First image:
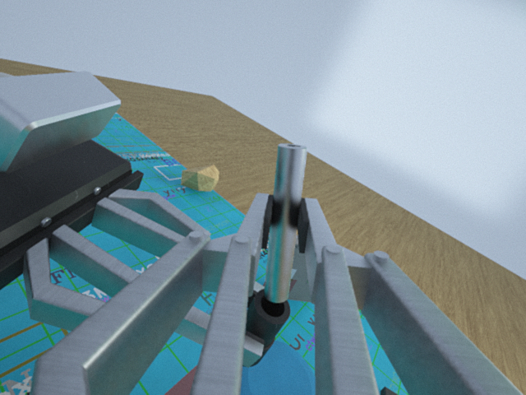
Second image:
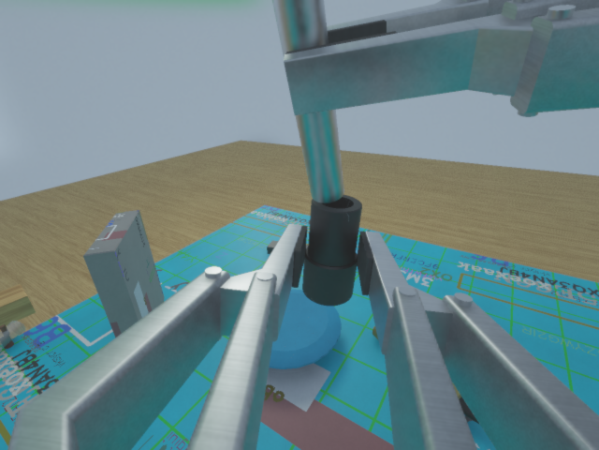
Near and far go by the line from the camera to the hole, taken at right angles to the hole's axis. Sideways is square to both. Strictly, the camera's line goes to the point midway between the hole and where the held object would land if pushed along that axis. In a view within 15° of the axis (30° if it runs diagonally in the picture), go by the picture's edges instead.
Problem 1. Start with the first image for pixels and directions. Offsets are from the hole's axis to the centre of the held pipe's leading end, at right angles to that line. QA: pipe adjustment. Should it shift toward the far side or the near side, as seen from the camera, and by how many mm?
Near side, 4.1 mm
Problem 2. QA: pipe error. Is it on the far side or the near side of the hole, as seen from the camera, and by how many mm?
Far side, 4.1 mm
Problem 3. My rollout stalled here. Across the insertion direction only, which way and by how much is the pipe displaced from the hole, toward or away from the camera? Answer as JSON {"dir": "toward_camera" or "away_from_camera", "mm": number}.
{"dir": "away_from_camera", "mm": 4.1}
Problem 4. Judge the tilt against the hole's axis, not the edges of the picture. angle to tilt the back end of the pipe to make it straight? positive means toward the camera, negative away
+6°
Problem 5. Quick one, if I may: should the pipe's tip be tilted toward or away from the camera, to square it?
Away
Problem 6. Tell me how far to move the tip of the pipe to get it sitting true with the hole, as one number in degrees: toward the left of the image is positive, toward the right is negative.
21°
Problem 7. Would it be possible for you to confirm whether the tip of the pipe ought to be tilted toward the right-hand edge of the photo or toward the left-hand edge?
It ought to be tilted toward the left-hand edge.
